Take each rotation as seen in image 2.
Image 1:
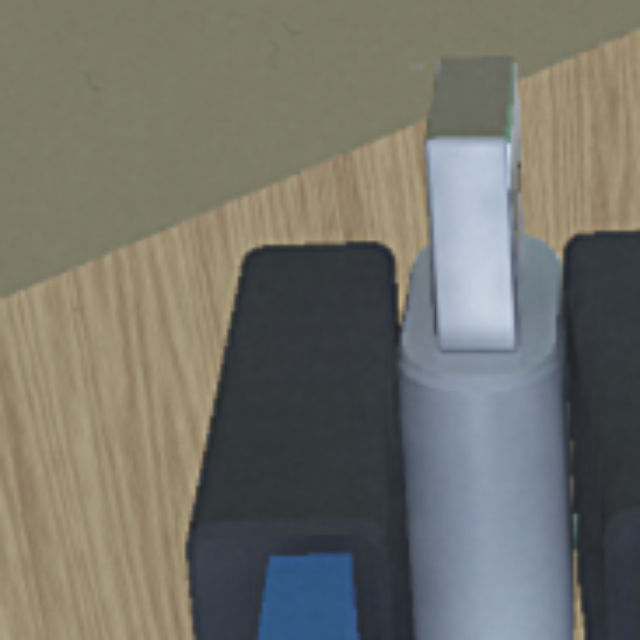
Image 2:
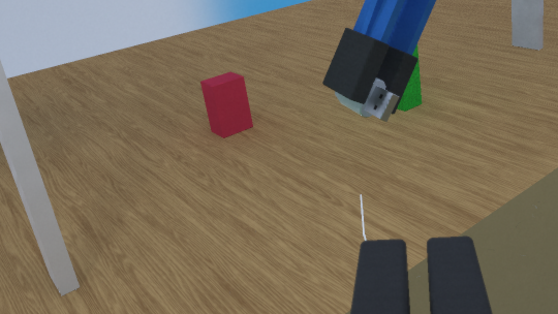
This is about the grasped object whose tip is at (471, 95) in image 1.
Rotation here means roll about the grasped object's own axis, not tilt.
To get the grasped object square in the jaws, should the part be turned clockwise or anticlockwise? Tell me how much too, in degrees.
Anticlockwise, 4 degrees

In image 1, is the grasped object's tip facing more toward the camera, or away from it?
Toward
